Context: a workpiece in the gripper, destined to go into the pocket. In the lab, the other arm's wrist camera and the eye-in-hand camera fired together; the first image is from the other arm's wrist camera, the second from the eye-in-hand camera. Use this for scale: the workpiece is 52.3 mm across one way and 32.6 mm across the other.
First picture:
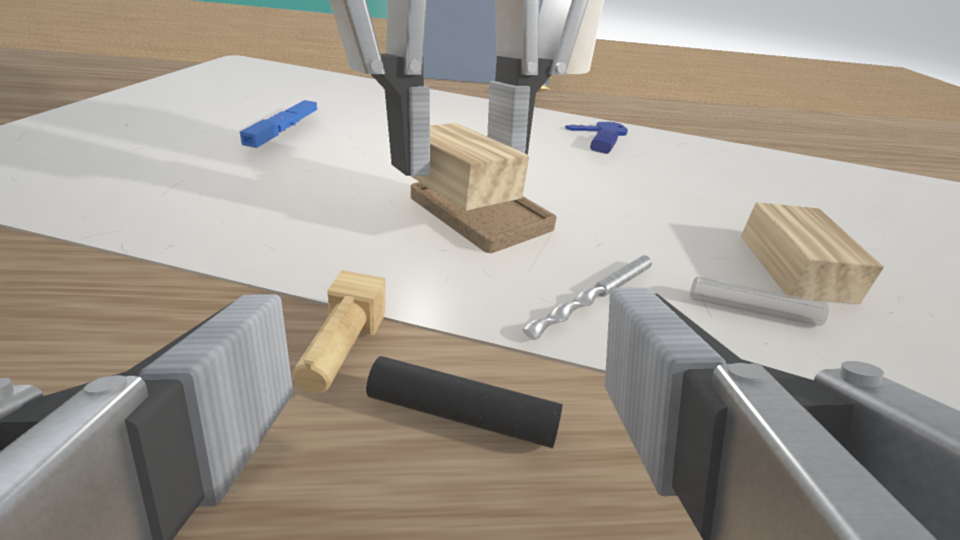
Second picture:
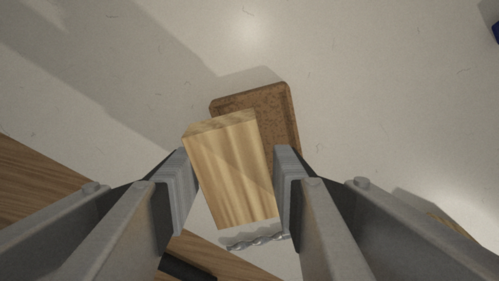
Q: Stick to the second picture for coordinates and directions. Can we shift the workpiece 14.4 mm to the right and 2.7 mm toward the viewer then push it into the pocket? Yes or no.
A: No. Tilt the workpiece's tail end 2.3° to the left and 3.4° away from the viewer, pivoting on its leading end. Then make that move, and push it straight in.

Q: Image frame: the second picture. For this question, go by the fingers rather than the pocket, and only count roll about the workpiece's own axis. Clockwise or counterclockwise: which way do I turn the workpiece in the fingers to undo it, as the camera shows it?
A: clockwise

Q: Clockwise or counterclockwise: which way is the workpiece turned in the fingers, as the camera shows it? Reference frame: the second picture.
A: counterclockwise
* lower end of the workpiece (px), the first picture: (458, 184)
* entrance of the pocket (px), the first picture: (482, 199)
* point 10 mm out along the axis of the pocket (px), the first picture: (484, 181)
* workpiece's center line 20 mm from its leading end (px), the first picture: (463, 141)
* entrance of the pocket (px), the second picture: (261, 146)
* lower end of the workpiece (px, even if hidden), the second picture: (235, 160)
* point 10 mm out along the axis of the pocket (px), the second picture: (262, 155)
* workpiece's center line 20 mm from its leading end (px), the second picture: (235, 180)
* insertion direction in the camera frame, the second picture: [0.00, -0.44, 0.90]
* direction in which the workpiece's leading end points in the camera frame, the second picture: [-0.04, -0.39, 0.92]
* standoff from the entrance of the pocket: 11.2 mm
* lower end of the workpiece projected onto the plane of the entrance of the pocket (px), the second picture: (236, 150)
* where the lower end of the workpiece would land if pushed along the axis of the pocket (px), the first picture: (457, 205)
